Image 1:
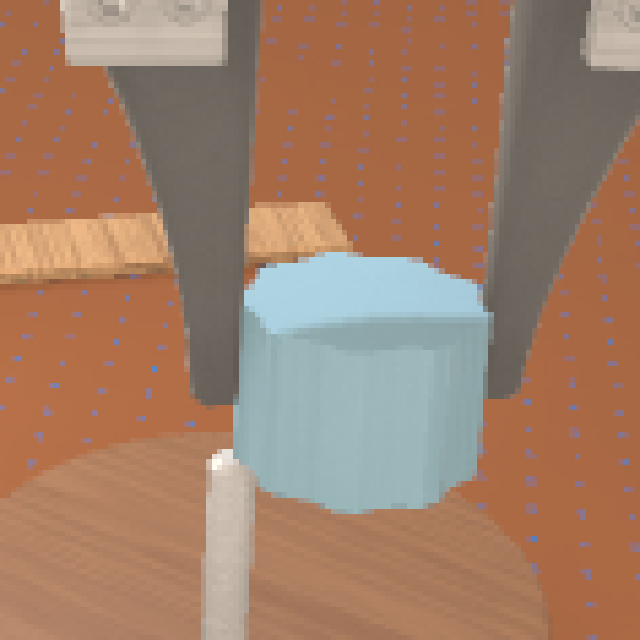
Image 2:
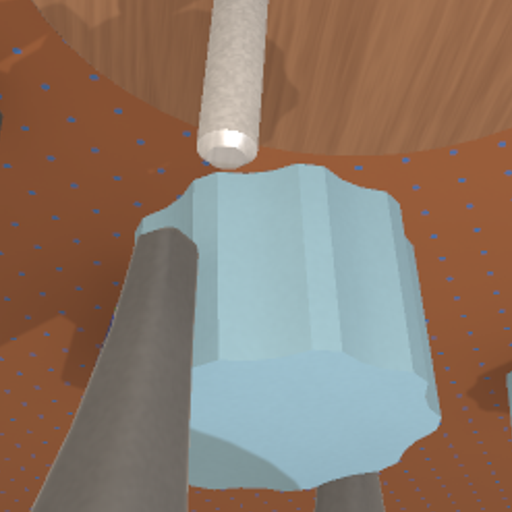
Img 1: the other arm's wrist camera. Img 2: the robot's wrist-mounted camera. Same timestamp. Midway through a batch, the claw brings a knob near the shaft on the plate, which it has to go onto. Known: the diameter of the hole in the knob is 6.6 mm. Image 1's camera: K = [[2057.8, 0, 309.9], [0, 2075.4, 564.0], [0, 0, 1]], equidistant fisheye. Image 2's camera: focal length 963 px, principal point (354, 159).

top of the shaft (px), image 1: (233, 455)
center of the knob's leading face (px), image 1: (355, 455)
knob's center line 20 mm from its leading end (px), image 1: (364, 313)
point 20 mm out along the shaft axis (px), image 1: (240, 321)
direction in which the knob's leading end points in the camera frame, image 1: [-0.05, 0.86, 0.51]
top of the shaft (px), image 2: (226, 157)
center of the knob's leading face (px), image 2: (274, 251)
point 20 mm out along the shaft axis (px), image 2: (209, 333)
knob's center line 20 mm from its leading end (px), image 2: (283, 413)
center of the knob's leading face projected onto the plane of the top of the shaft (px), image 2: (275, 238)
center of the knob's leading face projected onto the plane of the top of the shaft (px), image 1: (354, 466)
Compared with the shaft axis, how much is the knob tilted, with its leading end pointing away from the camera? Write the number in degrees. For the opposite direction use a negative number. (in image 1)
-6
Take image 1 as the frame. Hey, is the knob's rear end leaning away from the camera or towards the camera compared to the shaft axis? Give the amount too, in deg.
away, 6°
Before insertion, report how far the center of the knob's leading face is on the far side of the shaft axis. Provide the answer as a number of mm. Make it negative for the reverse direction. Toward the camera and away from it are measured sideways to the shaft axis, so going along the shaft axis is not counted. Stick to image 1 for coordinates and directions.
-0.5
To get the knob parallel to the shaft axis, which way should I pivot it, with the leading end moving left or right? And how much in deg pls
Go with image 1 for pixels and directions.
left, 1°
